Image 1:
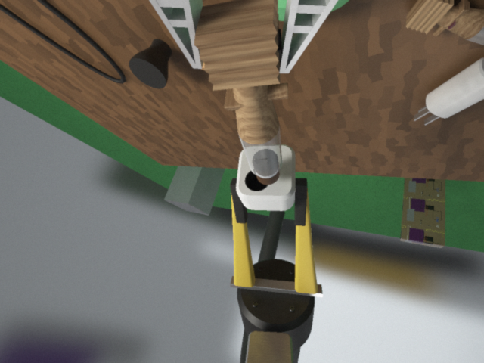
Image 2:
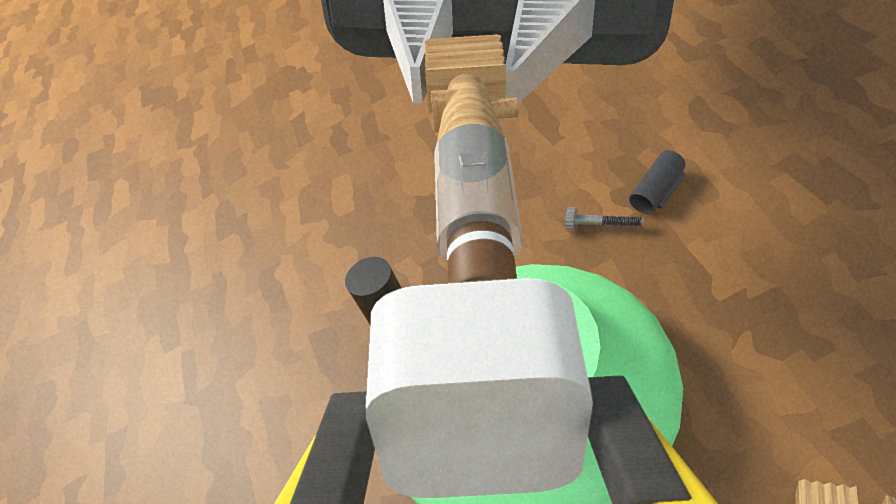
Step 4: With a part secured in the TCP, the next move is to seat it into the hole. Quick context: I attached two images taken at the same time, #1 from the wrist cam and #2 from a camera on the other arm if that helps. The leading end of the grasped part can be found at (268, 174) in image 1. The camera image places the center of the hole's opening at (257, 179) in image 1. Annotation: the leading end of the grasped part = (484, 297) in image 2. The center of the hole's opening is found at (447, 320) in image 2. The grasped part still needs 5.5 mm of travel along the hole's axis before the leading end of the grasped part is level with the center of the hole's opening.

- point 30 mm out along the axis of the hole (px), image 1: (249, 154)
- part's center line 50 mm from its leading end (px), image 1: (256, 118)
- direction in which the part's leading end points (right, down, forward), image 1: [0.20, 0.41, 0.89]
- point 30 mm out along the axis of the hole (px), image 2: (443, 212)
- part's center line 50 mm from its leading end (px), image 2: (470, 140)
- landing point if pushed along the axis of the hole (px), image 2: (486, 320)
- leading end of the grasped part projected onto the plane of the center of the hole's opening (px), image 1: (269, 178)
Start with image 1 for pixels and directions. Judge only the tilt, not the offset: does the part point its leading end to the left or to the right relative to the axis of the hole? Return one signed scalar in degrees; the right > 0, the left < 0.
0
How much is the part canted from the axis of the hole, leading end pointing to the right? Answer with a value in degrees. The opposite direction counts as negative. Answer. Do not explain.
0
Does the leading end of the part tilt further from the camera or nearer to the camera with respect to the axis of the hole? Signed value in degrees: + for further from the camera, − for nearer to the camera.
0
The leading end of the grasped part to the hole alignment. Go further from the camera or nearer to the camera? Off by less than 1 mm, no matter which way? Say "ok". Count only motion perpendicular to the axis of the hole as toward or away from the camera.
further
